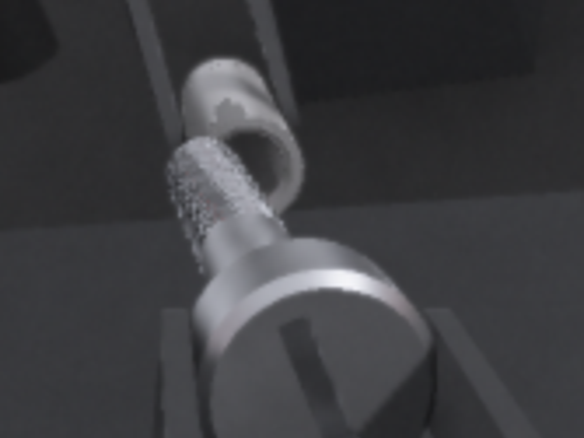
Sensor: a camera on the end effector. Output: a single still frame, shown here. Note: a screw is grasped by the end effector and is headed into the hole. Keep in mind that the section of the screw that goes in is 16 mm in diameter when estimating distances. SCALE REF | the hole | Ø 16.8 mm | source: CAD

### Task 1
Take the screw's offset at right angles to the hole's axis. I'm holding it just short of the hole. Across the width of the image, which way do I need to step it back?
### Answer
To the right.
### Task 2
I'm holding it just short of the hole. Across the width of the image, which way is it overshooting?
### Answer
To the left.
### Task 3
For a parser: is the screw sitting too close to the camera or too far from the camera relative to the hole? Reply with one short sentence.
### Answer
It is too close to the camera.
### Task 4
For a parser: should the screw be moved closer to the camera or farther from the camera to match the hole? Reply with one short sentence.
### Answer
It should be moved farther from the camera.
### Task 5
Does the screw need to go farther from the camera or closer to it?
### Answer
Farther from the camera, by 7 mm.
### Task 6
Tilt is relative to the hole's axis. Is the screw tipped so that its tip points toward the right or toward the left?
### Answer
Its tip points toward the left.
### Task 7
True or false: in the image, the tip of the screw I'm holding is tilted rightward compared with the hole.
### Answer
False
